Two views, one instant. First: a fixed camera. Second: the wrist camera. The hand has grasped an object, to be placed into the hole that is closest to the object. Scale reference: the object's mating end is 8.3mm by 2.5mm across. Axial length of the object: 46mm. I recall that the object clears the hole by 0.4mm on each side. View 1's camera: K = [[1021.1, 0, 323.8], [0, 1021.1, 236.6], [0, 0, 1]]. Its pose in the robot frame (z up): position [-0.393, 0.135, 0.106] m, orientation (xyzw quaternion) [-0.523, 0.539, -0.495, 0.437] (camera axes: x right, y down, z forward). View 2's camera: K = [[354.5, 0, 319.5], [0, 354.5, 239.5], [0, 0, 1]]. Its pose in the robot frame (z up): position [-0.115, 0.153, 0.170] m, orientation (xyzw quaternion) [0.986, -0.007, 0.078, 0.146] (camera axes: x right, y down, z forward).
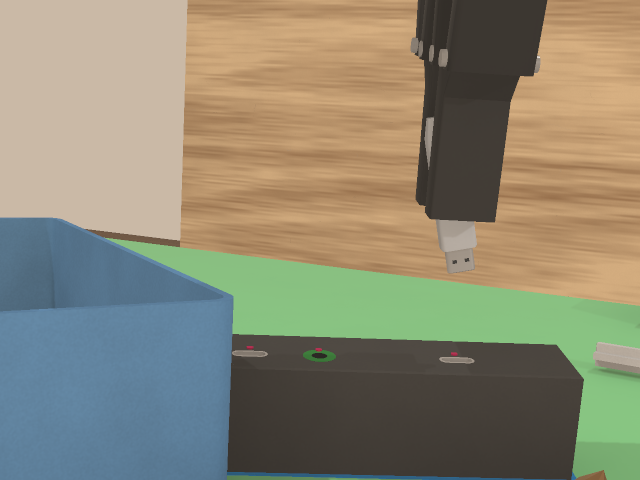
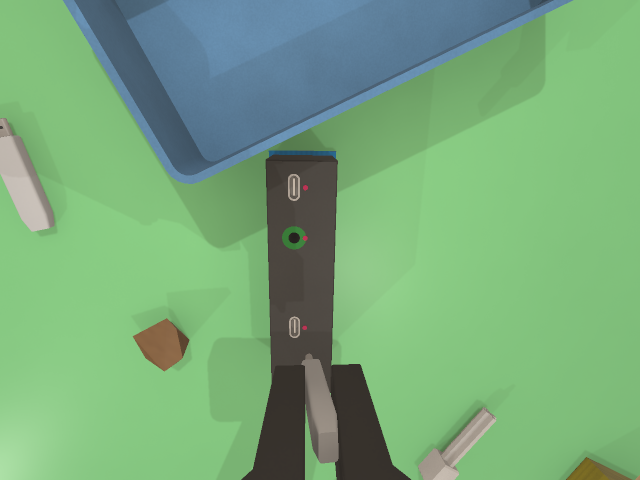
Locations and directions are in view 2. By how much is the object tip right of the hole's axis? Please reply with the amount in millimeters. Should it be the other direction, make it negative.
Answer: 6.0
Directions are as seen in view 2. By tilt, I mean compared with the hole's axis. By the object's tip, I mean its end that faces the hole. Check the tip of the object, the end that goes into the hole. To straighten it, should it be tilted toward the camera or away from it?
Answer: Toward the camera
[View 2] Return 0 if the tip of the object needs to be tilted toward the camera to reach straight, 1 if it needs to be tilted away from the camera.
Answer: 0
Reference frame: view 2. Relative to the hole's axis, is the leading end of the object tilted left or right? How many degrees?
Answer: 5 degrees left
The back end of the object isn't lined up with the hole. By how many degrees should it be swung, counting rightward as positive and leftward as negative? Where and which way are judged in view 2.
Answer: -5°
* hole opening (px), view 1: (456, 360)
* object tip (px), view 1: (461, 271)
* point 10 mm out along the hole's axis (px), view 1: (459, 328)
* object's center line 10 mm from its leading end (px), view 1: (457, 238)
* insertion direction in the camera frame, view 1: [-0.06, 0.97, 0.24]
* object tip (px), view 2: (308, 364)
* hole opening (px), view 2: (294, 327)
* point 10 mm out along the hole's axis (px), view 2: (293, 340)
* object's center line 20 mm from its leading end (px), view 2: (315, 392)
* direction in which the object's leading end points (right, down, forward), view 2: [-0.13, -0.09, 0.99]
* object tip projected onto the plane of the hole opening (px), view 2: (308, 327)
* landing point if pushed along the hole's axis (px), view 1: (453, 352)
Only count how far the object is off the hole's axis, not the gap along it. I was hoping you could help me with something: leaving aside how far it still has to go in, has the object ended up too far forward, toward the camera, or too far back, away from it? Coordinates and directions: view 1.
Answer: back
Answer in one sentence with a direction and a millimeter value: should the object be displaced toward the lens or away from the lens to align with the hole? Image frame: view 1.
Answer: It should be displaced 5.9 mm toward the lens.
